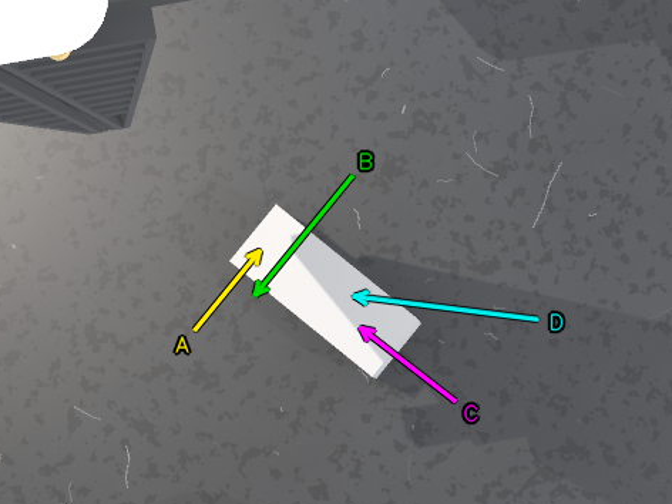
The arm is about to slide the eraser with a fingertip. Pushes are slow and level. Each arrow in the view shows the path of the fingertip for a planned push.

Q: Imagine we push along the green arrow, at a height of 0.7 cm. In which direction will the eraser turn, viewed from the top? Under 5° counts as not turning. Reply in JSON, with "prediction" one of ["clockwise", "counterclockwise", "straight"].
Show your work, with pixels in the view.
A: The push goes from (352, 176) to (255, 294).
In the view, it goes mostly down.
The center of mass is at (327, 292).
The push's line passes left of the center of mass.
Pushing down, left of the center of mass, turns it counterclockwise.
Answer: {"prediction": "counterclockwise"}
